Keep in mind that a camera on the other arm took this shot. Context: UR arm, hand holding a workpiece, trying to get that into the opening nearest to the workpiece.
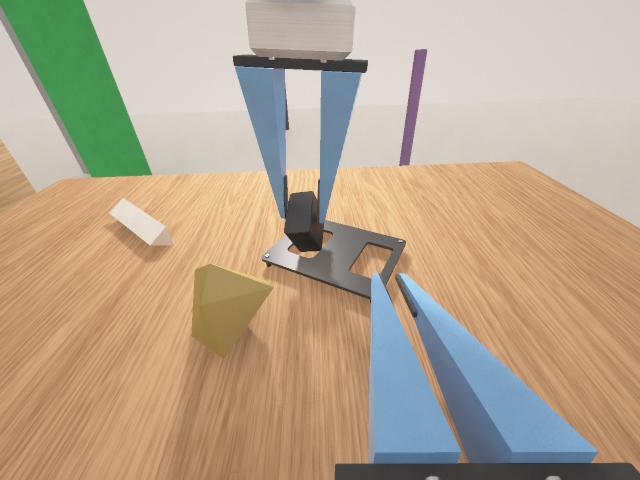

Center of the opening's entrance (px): (311, 241)
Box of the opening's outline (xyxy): [284, 225, 335, 259]
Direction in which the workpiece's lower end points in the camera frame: [0.28, 0.45, 0.85]
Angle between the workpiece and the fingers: 31°
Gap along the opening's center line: 14.1 mm
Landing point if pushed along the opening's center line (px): (312, 243)

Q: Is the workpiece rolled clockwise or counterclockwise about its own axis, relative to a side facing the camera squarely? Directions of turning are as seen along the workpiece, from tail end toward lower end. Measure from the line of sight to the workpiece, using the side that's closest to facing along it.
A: Clockwise

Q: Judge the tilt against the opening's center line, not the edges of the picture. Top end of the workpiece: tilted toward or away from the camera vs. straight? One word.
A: toward

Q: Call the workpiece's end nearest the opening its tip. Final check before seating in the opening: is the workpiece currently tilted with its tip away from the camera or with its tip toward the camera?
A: It is tilted with its tip 25° away from the camera.

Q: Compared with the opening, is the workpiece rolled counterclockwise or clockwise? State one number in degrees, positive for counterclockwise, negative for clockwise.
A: +19

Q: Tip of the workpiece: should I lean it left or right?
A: Left.

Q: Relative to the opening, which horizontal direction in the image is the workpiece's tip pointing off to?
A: Right
